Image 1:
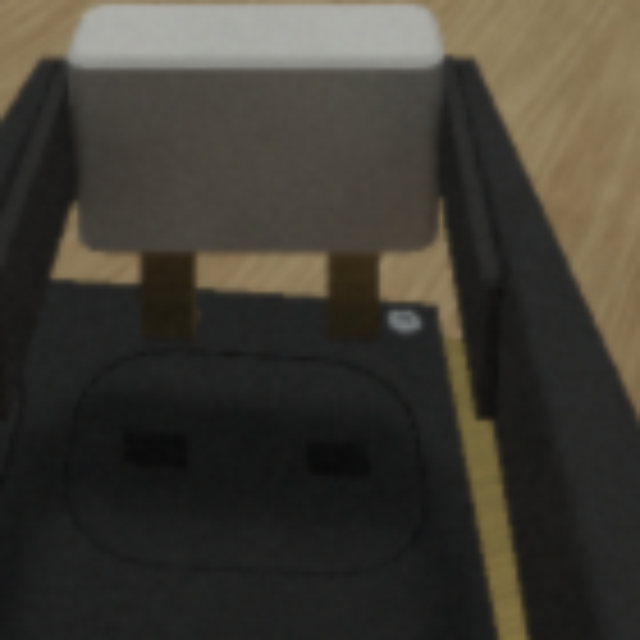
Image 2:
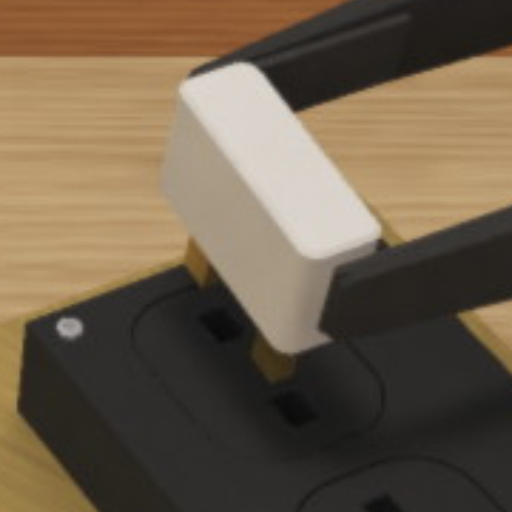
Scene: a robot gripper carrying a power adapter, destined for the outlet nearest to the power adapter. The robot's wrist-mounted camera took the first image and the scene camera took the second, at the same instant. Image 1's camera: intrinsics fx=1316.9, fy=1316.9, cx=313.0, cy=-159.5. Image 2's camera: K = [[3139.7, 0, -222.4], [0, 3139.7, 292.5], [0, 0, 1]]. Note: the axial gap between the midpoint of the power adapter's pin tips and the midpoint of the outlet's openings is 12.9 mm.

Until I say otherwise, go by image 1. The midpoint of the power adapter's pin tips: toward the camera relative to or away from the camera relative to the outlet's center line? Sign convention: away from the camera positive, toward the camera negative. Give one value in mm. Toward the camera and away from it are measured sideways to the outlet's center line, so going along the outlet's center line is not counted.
5.8

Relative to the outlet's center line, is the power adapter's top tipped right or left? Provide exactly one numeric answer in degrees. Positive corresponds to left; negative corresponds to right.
6

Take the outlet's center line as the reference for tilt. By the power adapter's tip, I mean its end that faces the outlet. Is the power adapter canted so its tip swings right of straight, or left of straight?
Right

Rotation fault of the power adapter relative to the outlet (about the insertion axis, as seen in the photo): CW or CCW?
CW

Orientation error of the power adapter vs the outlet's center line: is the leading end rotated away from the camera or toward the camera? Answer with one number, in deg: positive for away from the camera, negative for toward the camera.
0
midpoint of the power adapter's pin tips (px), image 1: (261, 331)
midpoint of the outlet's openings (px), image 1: (247, 452)
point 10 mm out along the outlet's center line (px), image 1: (255, 384)
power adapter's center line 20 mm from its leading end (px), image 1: (259, 188)
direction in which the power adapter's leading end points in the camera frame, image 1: [0.00, 0.95, 0.31]
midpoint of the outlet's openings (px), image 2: (257, 365)
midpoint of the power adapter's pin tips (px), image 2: (236, 320)
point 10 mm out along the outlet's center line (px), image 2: (264, 323)
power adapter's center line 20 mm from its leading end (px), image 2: (257, 240)
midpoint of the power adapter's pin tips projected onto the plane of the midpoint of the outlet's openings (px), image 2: (227, 374)
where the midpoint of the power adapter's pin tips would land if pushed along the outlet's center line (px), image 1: (251, 416)

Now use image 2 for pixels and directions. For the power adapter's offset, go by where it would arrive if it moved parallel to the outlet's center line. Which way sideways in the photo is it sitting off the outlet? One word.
left

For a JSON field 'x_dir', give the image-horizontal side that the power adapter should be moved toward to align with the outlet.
right
